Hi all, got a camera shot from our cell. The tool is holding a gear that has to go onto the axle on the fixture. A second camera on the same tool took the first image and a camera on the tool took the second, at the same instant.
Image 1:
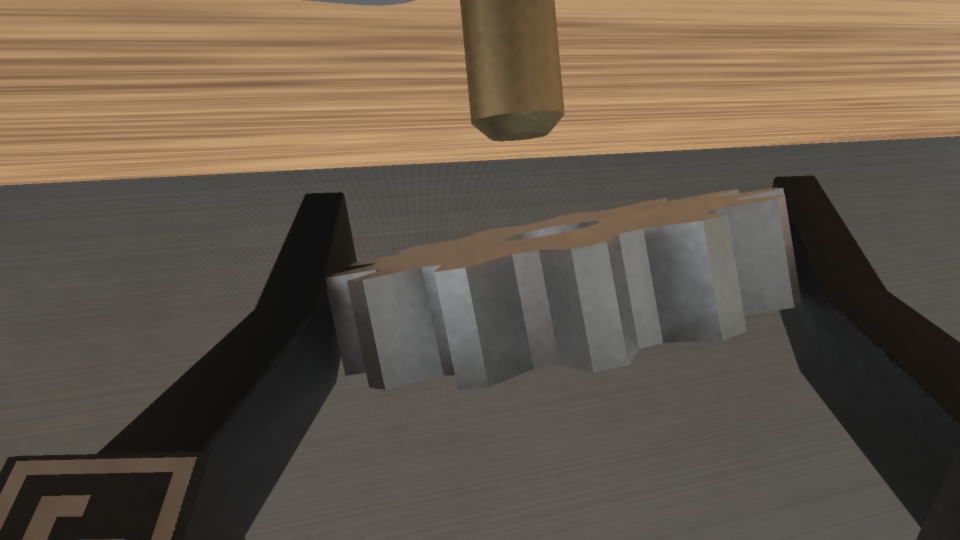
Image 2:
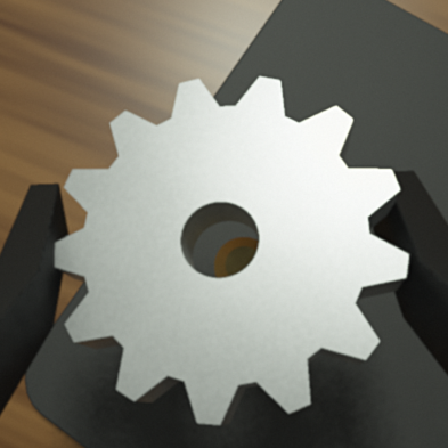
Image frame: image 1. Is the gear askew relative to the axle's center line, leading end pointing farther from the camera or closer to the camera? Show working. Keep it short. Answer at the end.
If it were straight, the gear would be seen about 89° from end-on
It's seen about 94° from end-on
Its back end leans 94 - 89 = 5° farther from the camera, so its leading end points closer to the camera
So: closer
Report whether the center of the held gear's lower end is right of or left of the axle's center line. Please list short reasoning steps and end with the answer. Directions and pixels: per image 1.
Leading end at (550, 230), axle at (519, 136)
Gap along the axis ≈ 10.8 mm
Pushed straight on, it lands at (541, 134)
Its miss has a component of 22.4 px right
Scale that way ≈ 8.93 px/mm
Offset = 22.4 / 8.93 = 2.5 mm
So: right
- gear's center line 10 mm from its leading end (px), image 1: (566, 317)
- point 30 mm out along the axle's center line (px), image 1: (543, 401)
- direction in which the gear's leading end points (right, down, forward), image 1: [-0.19, -0.98, -0.11]
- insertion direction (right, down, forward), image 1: [-0.09, -1.00, -0.03]
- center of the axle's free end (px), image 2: (244, 264)
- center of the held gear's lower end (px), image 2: (228, 256)
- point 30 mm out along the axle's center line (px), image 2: (245, 233)
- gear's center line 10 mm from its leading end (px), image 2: (220, 240)
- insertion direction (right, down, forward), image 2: [0.11, 0.16, 0.98]
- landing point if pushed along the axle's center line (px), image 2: (229, 265)
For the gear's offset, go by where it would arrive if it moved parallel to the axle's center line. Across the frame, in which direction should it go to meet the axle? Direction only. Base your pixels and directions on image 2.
right
